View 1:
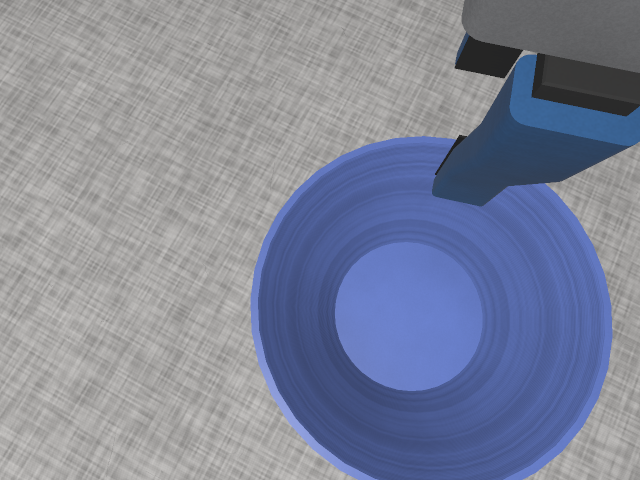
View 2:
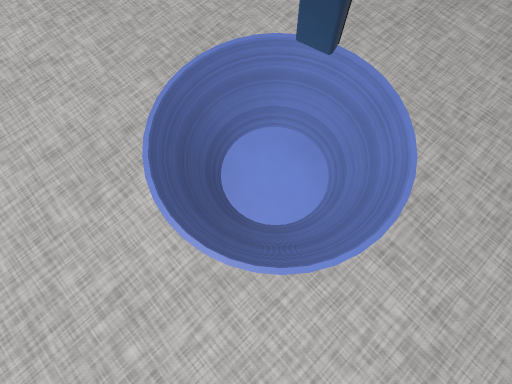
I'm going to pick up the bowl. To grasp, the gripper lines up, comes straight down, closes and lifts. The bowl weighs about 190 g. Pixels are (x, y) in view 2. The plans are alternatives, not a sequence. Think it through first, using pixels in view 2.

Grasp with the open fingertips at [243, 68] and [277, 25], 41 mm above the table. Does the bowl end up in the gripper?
Way in: a finger hits the bowl at [230, 42].
Answer: No

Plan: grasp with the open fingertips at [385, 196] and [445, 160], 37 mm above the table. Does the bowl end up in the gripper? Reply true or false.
Way in: a finger hits the bowl at [408, 192].
Answer: false
